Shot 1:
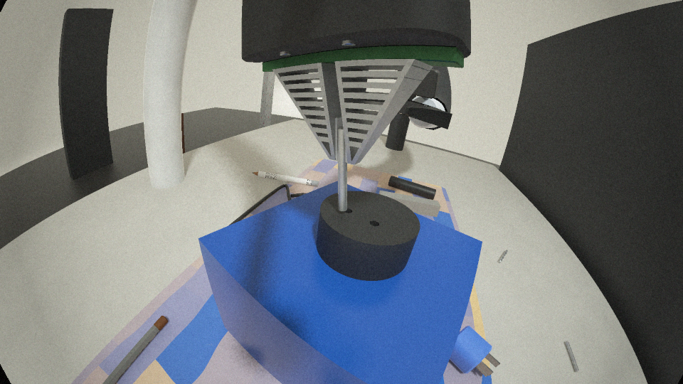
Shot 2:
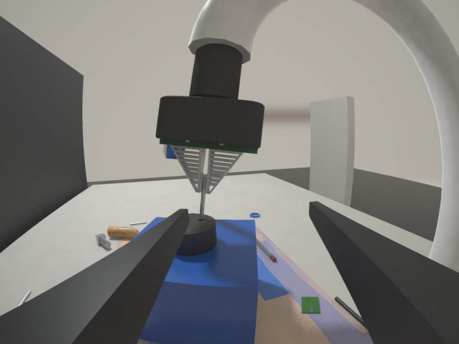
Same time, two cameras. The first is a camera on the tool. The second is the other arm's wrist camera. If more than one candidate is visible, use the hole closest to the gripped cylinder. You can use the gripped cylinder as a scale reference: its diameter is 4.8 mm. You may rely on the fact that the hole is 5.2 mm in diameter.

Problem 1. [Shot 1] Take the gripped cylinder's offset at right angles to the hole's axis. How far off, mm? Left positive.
2.9 mm
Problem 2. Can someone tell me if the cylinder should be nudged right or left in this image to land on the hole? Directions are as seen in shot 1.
It should be nudged right.
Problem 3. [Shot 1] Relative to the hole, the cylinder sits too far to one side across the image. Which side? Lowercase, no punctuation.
left
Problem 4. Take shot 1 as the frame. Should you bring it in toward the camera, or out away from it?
Out away from it
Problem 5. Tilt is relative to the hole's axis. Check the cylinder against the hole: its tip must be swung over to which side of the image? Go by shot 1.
Left
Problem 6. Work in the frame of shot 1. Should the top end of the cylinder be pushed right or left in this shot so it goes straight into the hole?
Right.
